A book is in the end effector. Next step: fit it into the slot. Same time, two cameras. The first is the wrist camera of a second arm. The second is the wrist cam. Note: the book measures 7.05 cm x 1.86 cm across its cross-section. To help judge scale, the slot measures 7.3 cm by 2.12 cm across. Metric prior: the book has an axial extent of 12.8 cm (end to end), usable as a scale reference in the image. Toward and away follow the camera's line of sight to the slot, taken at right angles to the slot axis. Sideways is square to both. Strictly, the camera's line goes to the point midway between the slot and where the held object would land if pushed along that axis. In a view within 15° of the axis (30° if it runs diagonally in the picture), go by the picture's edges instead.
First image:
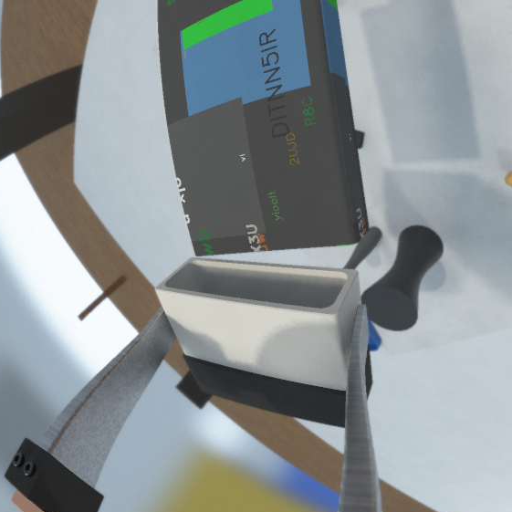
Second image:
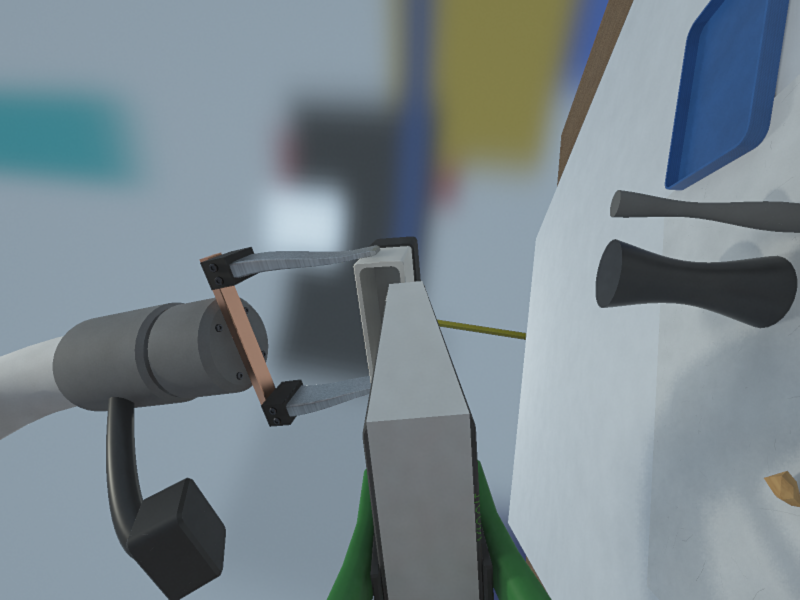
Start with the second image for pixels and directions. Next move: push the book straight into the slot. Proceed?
No. Tilt the book's back end 5° left and 10° away from the camera, pivoting on its tip. Shift the book 15.4 mm left and 0.9 mm towards the camera. Then slide it straight in.
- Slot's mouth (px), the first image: [246, 280]
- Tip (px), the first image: [274, 243]
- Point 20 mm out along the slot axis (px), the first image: [233, 229]
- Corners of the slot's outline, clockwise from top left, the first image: [160, 286], [191, 259], [350, 272], [330, 309]
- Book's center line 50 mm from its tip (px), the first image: [249, 109]
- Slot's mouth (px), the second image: [386, 331]
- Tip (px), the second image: [411, 348]
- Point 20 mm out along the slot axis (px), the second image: [379, 349]
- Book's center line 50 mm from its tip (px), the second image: [415, 393]
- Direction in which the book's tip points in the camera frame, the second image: [0.00, -0.23, 0.97]
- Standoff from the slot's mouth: 8.0 mm
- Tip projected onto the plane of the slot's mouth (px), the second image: [413, 341]
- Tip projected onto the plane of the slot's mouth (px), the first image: [278, 262]
